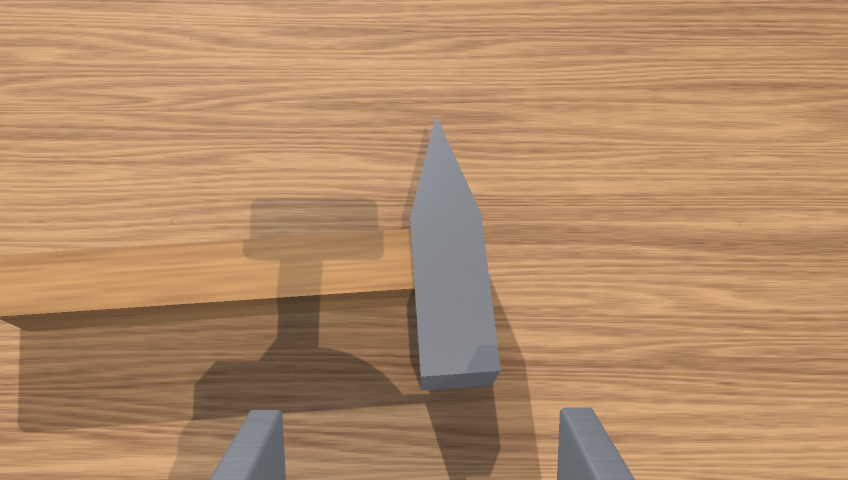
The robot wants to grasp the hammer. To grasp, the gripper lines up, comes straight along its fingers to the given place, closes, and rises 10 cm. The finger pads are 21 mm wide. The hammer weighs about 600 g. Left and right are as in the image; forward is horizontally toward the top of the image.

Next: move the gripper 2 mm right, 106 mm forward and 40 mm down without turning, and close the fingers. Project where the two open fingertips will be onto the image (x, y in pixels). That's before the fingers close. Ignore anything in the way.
(341, 149) and (513, 148)

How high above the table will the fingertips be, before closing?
57 mm

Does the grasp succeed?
No.

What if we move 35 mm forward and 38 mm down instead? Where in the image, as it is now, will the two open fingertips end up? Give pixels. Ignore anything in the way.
(321, 341) and (521, 340)

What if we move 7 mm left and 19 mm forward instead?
(263, 368) and (520, 366)

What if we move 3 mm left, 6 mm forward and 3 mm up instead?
(274, 419) and (545, 416)

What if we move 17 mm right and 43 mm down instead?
(372, 461) and (582, 460)

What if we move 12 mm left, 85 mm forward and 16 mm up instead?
(257, 100) and (494, 99)
